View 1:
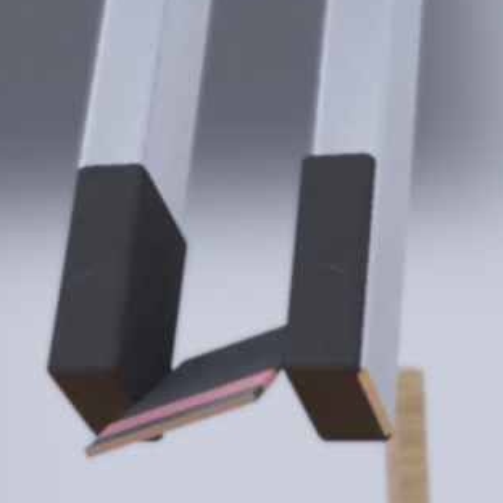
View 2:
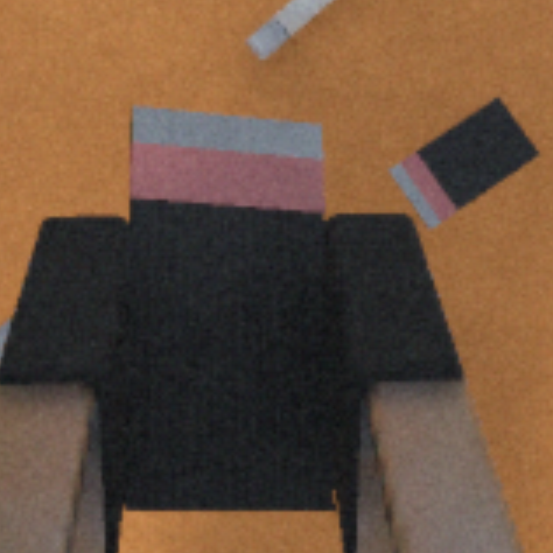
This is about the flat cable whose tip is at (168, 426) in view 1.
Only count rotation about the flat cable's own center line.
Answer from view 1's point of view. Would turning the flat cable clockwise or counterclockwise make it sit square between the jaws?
clockwise
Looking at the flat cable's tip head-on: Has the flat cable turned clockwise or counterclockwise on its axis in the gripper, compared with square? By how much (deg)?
counterclockwise, 17.8°
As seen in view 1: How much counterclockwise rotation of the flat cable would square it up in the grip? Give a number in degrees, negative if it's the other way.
-17.8
